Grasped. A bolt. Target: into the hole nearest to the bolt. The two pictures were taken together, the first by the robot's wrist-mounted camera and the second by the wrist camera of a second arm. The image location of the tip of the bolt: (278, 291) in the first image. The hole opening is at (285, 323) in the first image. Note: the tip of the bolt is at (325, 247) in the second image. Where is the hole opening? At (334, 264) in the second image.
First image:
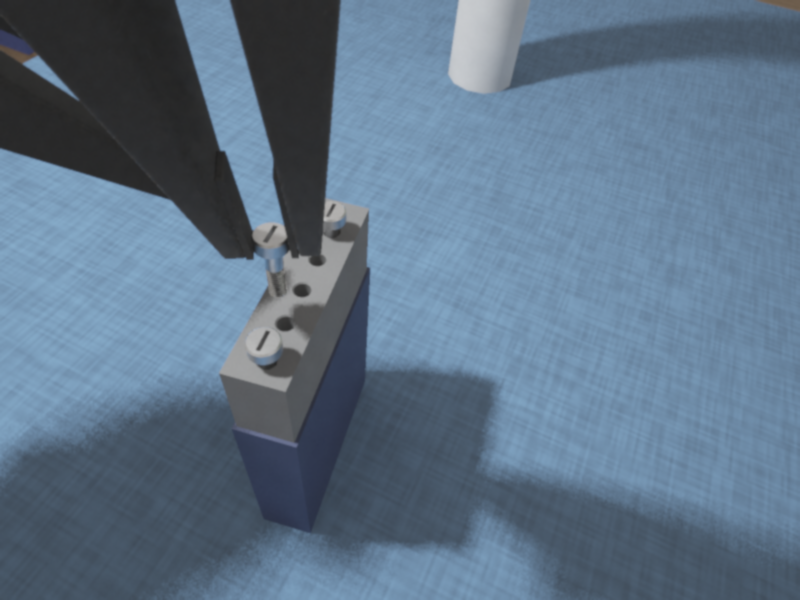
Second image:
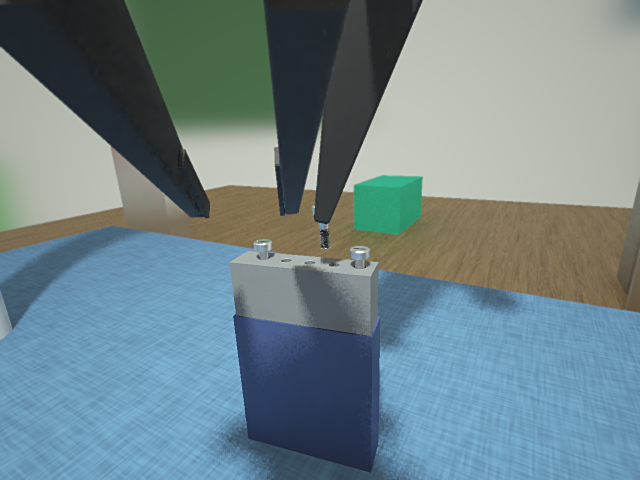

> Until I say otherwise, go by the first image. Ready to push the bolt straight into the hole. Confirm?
No. Swing the bolt's rear end 2° toward the viewer, pivoting on its leading end. Move the bolt 0.9 mm to the right and 5.0 mm toward the viewer. Then push it straight in.
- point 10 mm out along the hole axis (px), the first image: (283, 304)
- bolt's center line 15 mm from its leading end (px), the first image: (273, 259)
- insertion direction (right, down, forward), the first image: [-0.07, 0.63, 0.78]
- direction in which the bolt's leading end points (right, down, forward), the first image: [-0.07, 0.66, 0.75]
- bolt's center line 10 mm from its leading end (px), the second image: (324, 231)
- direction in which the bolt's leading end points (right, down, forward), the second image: [0.07, 0.95, 0.30]
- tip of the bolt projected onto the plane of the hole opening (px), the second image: (326, 265)
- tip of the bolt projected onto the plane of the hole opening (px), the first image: (281, 312)
